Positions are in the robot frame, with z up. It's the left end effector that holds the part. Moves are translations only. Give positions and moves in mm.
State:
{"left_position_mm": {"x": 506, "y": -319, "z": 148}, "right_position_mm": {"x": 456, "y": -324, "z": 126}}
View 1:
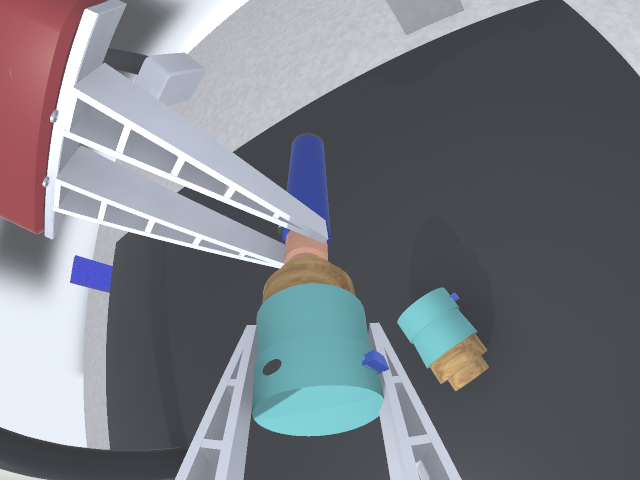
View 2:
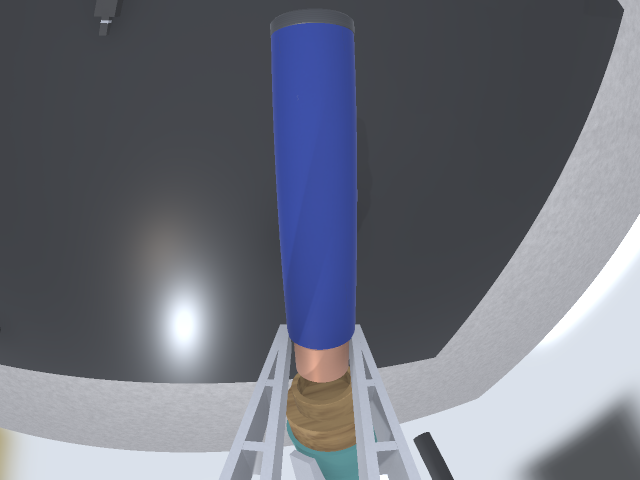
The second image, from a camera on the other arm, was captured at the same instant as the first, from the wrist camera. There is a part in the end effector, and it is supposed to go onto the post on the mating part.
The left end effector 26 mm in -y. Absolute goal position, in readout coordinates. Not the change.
{"x": 506, "y": -345, "z": 148}
